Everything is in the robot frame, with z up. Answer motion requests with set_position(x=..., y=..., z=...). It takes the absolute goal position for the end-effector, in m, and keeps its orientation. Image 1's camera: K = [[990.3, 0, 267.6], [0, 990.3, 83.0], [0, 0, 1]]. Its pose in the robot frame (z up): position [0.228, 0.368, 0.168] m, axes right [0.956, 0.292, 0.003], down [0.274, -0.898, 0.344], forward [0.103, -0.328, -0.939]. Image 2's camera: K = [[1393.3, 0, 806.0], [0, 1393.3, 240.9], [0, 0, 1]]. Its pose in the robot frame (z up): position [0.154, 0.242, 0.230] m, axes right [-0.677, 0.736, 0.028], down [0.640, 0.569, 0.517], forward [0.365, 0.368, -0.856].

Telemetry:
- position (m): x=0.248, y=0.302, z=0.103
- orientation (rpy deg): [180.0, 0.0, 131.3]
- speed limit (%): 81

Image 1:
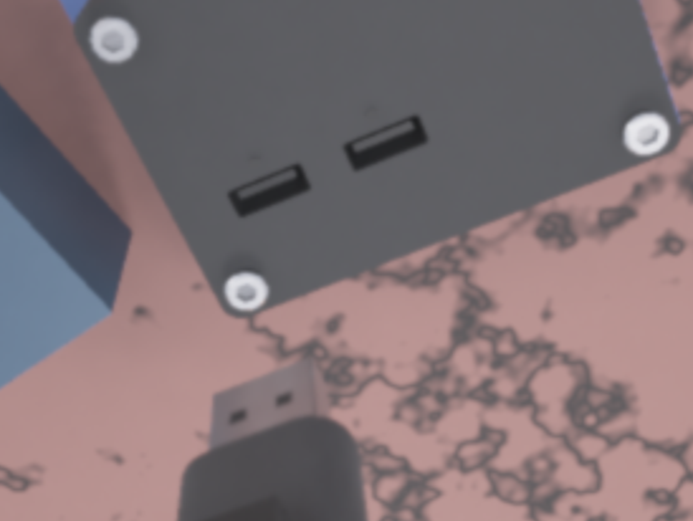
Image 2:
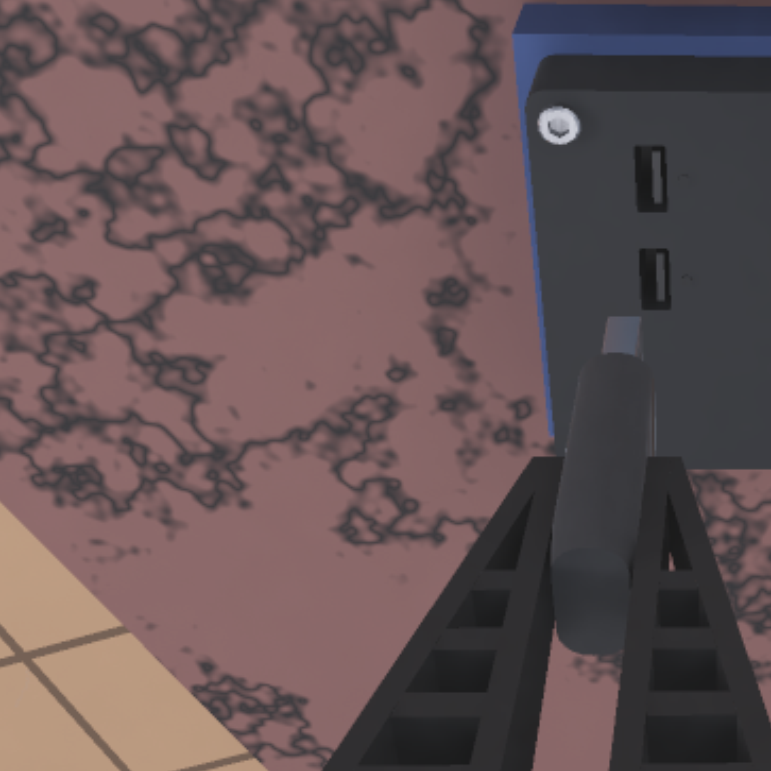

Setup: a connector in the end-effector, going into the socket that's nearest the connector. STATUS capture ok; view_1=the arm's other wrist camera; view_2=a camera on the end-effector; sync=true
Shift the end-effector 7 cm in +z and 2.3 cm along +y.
set_position(x=0.248, y=0.325, z=0.173)
